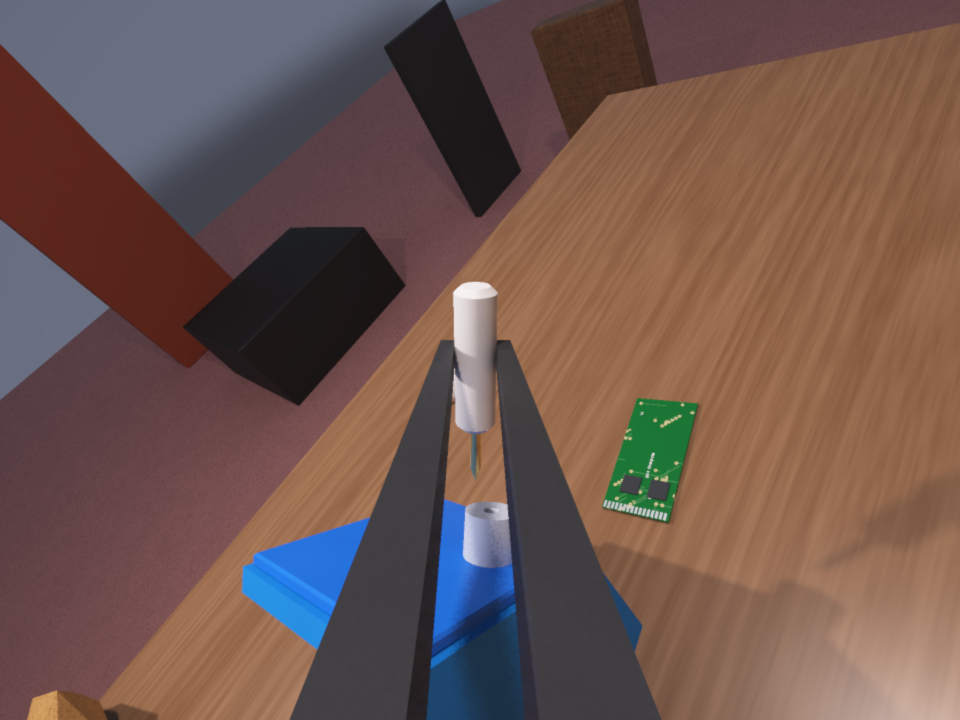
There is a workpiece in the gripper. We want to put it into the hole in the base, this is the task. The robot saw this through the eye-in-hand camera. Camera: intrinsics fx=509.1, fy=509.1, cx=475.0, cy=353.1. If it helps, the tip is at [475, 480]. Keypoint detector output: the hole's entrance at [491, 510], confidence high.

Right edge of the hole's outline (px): [498, 510]
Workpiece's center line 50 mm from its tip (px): [475, 334]
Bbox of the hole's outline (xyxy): [484, 508, 498, 512]
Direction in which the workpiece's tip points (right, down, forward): [0.00, 0.93, 0.38]
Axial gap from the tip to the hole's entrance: 8.9 mm
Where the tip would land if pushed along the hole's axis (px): [474, 507]

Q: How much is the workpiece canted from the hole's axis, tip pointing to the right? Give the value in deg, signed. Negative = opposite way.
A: 2

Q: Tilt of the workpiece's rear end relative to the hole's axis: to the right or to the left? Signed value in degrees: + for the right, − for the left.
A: -2

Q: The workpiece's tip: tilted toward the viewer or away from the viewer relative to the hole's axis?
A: Away

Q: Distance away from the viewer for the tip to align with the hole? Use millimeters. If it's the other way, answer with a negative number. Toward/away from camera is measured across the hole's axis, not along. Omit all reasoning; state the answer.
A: -1.8

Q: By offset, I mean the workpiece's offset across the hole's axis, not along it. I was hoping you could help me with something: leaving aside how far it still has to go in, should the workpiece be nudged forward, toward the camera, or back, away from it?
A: forward
